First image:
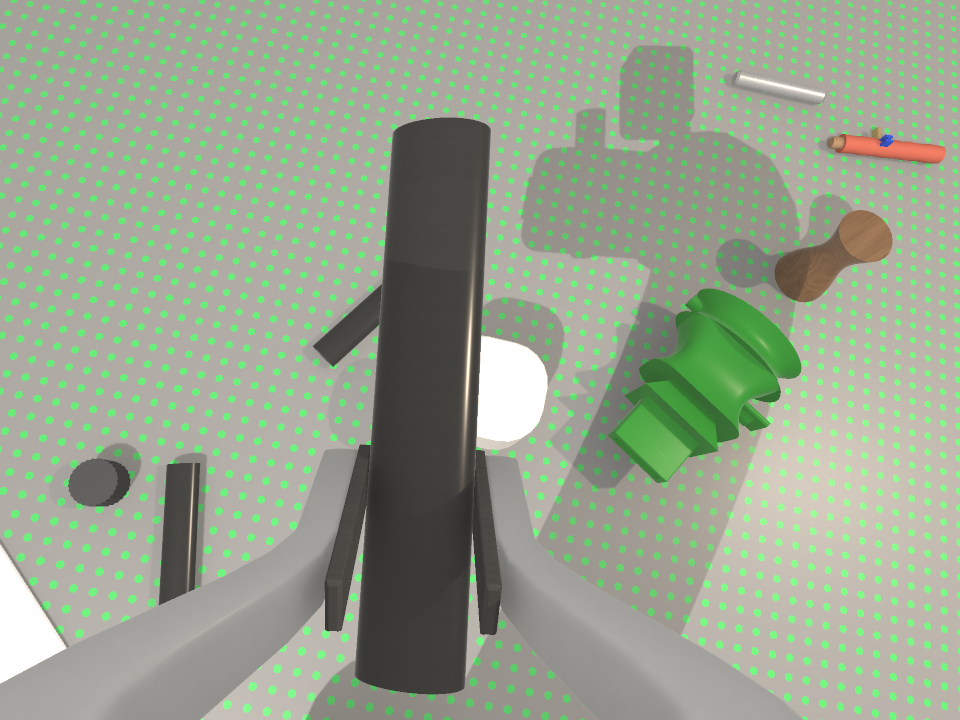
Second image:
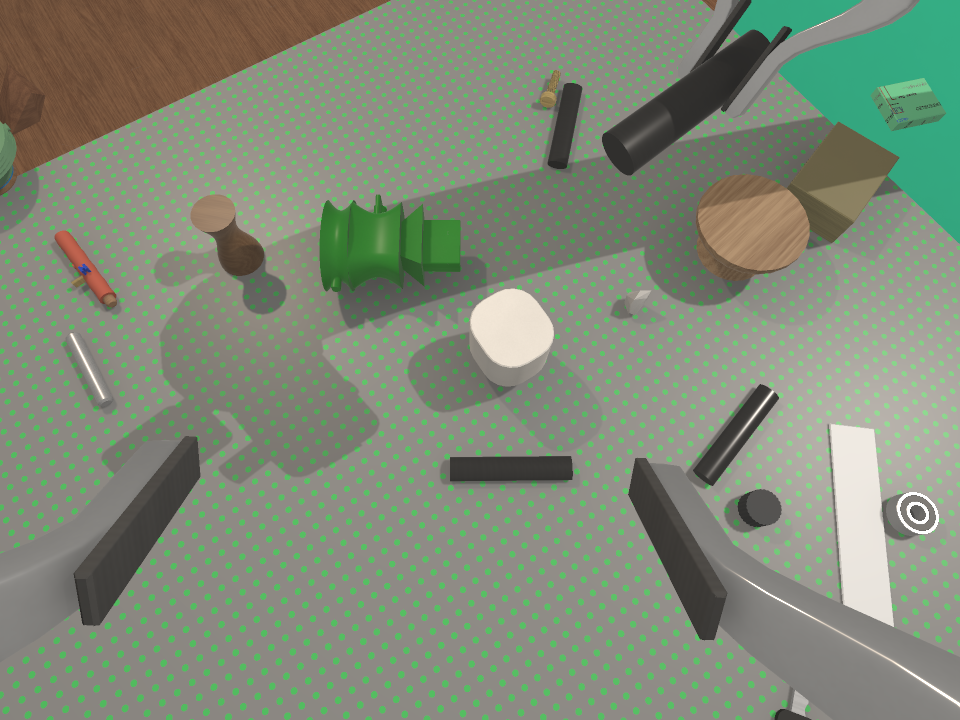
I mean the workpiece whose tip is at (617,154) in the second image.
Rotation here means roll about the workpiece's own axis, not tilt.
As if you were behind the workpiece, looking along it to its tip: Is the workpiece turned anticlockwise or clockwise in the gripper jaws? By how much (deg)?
22.1° anticlockwise
